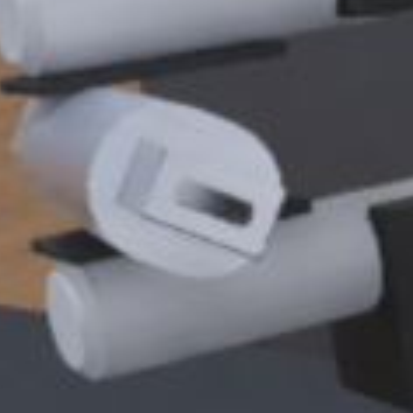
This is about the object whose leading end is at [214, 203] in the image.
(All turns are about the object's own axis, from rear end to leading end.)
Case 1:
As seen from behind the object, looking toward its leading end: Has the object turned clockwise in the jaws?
no

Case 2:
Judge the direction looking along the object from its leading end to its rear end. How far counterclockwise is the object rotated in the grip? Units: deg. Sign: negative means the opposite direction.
-31
